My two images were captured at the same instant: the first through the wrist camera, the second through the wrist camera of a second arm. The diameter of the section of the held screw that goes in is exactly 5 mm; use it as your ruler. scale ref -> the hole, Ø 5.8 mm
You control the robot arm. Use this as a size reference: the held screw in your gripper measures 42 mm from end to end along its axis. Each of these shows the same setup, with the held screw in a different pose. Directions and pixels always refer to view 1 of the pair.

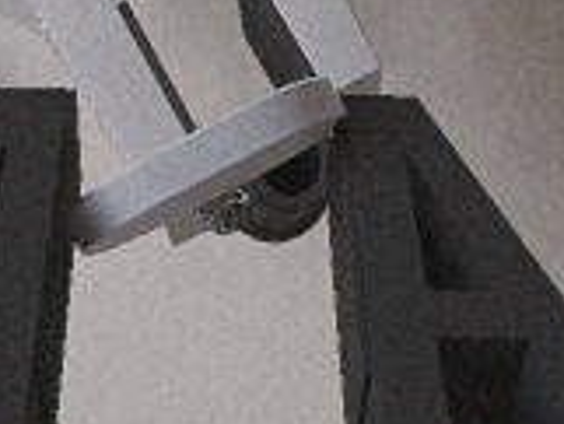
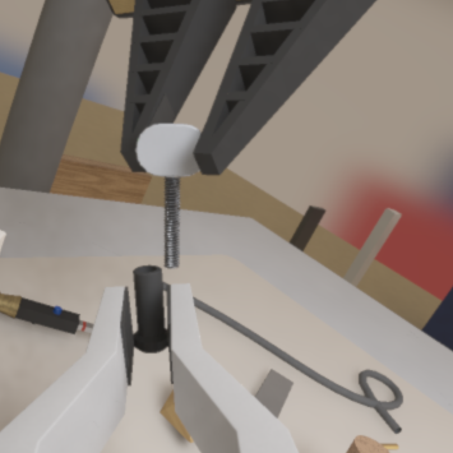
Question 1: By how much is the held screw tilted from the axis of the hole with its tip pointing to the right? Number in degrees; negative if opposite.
+4

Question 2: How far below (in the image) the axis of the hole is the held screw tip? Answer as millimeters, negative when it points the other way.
+4

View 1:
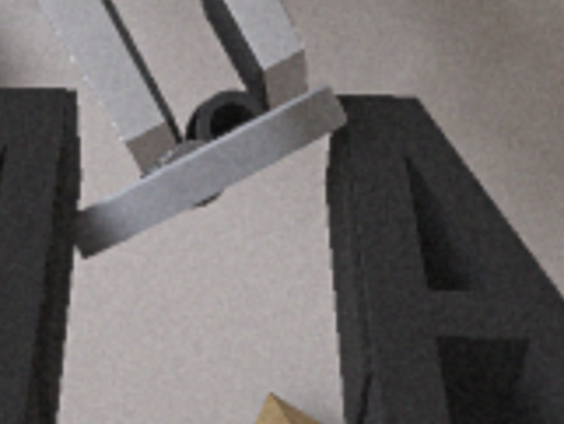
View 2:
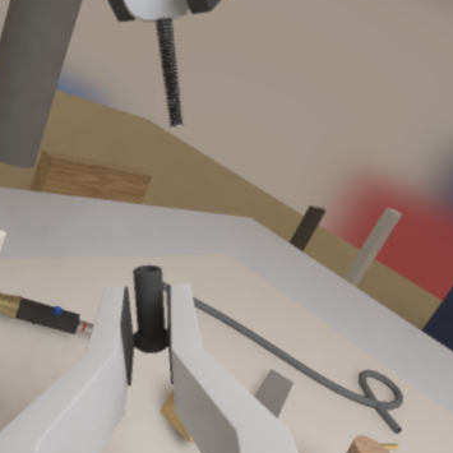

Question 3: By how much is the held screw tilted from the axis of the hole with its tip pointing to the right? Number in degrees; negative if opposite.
-5

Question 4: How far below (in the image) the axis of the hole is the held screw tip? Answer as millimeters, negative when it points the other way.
+9

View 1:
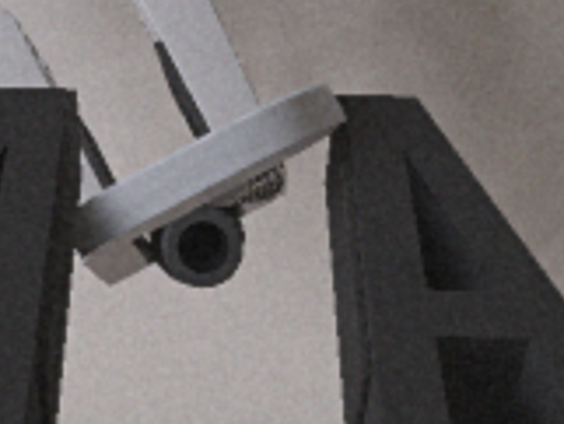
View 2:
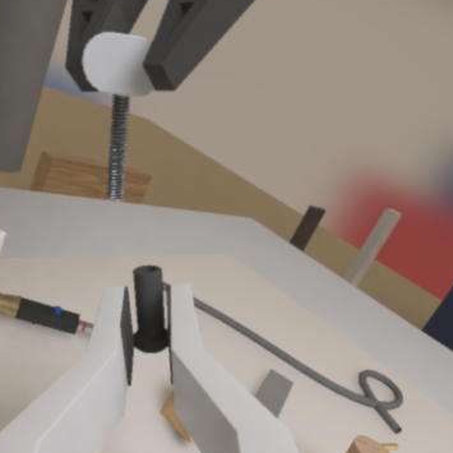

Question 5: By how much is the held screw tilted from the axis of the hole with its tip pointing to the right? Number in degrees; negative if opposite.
+11

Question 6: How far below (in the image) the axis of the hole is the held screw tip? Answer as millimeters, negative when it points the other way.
-8

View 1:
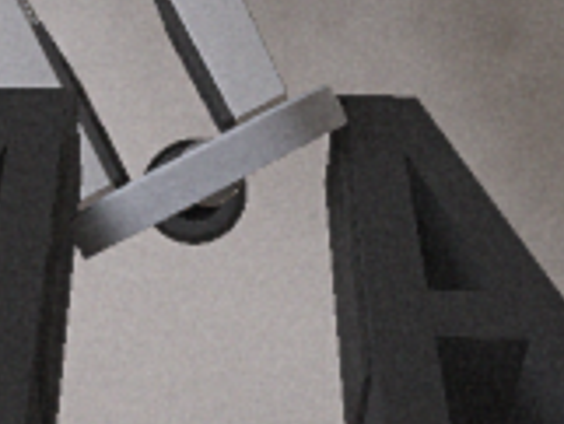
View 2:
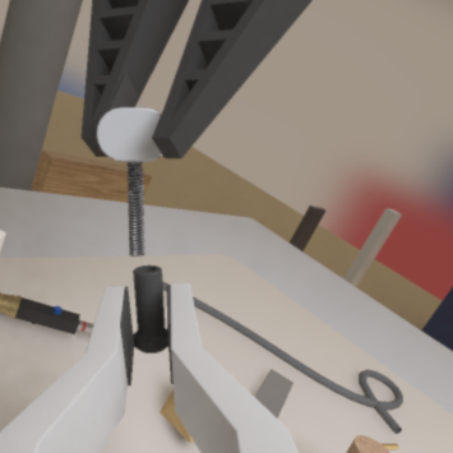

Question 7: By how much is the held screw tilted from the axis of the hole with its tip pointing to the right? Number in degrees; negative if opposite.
+3

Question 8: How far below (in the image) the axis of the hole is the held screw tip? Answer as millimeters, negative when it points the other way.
-2

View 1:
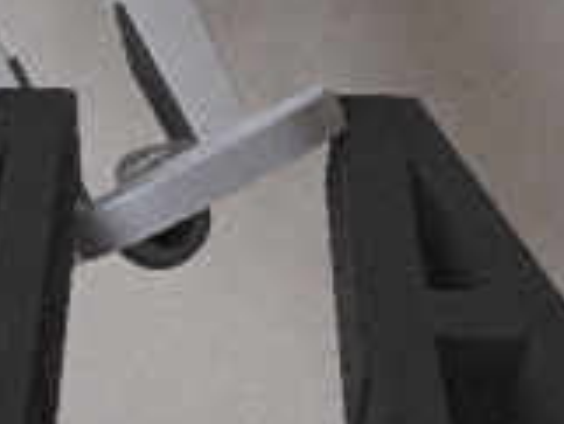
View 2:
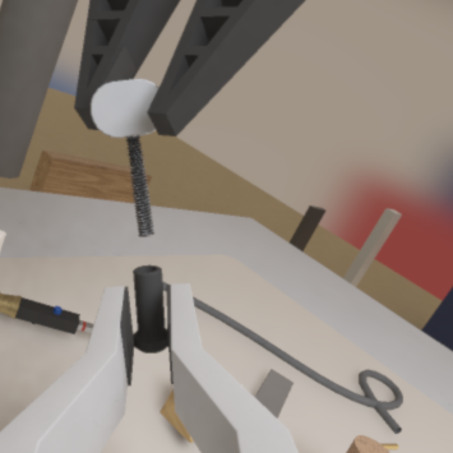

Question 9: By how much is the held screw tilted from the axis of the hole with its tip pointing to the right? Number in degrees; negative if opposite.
-5

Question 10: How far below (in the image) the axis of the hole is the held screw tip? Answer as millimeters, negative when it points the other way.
-4
